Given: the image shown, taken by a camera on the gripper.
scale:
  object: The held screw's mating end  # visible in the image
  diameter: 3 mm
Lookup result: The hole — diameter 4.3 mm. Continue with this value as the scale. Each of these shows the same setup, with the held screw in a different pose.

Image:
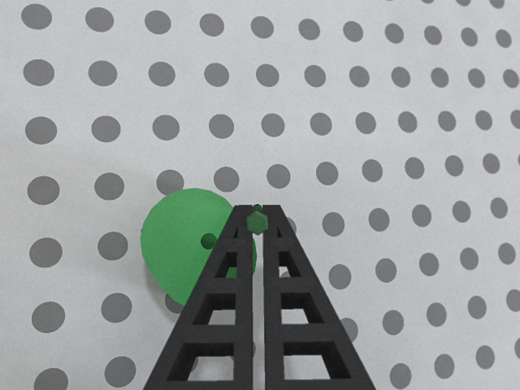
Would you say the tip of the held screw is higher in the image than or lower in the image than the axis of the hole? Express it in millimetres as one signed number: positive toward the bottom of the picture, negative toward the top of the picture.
-8.8
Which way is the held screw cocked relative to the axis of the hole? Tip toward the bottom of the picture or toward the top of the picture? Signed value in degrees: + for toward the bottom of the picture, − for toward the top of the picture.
-17
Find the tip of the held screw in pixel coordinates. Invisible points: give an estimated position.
[257, 209]
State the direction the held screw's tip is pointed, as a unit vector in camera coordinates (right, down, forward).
[-0.01, -0.16, 0.99]

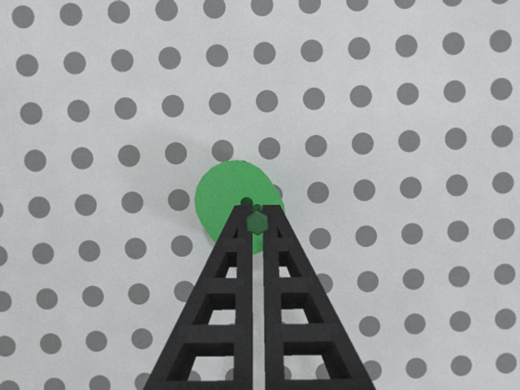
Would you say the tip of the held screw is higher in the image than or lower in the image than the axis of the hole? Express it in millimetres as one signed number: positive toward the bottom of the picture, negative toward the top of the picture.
-0.2
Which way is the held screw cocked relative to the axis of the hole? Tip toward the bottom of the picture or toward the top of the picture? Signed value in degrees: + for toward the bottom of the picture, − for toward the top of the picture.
-6
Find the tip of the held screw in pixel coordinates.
[257, 209]
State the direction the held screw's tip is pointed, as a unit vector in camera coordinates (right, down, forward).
[-0.01, -0.16, 0.99]

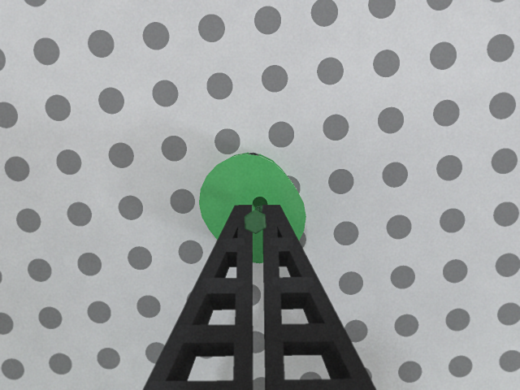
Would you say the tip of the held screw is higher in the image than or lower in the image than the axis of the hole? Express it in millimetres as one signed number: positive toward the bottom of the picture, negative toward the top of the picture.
1.1
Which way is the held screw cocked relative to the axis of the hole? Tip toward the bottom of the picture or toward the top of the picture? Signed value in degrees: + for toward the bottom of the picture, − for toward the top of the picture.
2
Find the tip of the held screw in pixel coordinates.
[260, 210]
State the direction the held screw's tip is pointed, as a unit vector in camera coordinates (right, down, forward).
[0.07, -0.11, 0.99]

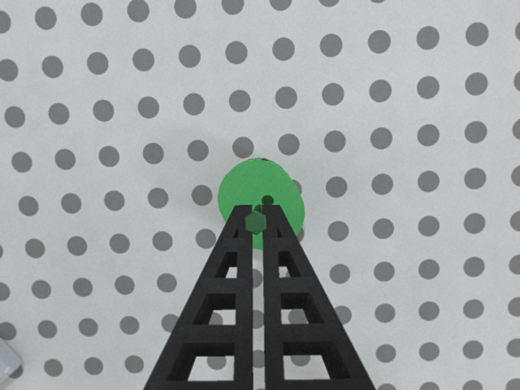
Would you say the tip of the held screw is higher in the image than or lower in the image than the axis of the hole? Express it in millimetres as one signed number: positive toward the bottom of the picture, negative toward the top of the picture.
-2.0
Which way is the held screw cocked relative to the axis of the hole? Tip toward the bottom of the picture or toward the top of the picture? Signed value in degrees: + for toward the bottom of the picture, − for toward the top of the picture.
0
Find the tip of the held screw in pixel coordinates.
[259, 209]
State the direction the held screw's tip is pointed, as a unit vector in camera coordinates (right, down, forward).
[0.05, -0.14, 0.99]

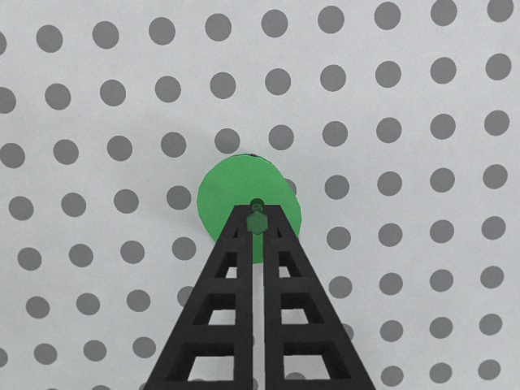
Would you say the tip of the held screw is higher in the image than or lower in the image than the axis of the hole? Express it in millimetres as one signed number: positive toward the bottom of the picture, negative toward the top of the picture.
0.0
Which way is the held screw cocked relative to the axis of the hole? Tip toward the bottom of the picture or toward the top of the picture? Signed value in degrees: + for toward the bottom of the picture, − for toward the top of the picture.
0
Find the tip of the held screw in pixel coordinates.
[257, 209]
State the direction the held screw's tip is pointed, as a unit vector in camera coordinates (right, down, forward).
[-0.01, -0.16, 0.99]

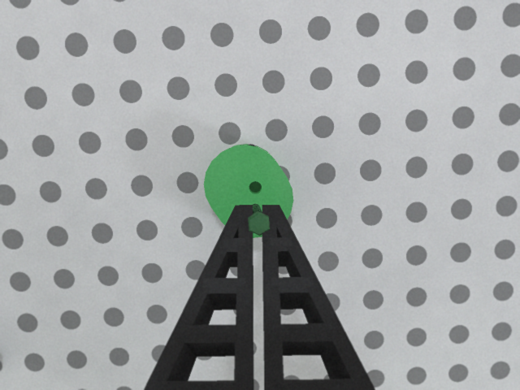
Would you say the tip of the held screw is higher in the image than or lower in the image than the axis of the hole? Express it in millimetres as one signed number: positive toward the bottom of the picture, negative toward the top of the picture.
2.3
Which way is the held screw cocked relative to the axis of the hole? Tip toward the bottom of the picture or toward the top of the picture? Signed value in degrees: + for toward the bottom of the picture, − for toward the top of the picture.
0
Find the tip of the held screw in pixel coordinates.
[255, 208]
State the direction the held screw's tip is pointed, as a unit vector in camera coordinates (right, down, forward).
[-0.06, -0.16, 0.98]

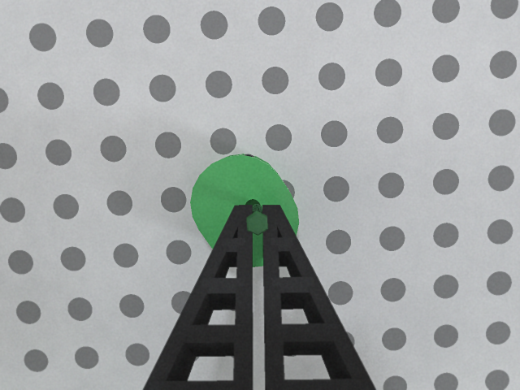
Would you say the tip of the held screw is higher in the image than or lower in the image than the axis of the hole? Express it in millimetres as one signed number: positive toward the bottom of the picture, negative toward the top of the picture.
0.3
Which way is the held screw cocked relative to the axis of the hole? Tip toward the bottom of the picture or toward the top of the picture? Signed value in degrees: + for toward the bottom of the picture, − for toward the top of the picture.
-1
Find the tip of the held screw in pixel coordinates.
[257, 209]
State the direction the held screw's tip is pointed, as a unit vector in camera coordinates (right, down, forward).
[-0.01, -0.16, 0.99]

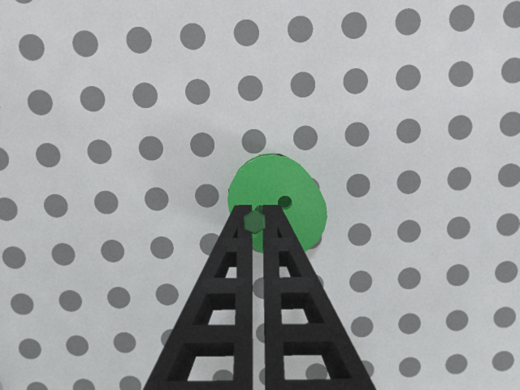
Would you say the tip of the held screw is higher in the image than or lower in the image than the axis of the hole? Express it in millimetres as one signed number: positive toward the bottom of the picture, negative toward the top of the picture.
0.2
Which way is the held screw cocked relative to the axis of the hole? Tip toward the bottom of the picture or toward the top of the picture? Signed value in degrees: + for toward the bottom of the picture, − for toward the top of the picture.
2
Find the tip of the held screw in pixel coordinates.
[260, 210]
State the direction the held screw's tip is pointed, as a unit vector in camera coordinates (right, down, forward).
[0.08, -0.12, 0.99]
